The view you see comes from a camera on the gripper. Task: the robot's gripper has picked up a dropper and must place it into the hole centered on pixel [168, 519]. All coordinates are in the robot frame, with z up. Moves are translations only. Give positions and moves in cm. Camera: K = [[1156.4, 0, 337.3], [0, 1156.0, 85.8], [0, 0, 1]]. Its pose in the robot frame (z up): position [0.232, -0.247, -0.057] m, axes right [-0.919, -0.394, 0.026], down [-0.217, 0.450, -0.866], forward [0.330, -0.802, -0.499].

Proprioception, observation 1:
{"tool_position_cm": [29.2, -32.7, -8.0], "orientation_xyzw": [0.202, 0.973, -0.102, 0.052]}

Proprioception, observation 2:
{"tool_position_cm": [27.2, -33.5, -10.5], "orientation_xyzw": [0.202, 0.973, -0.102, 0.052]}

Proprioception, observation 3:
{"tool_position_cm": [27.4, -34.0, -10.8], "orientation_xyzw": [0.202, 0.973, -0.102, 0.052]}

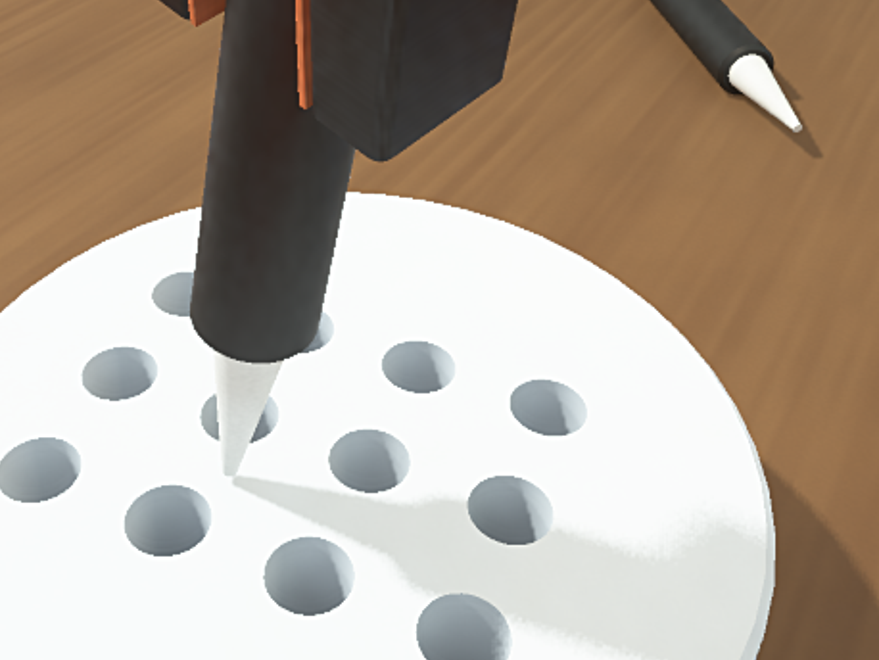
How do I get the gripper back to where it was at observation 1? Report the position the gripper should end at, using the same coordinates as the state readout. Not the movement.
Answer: [29.2, -32.7, -8.0]

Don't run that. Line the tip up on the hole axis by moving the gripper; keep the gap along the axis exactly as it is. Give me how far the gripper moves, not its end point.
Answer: [0.4, 0.9, 0.0]
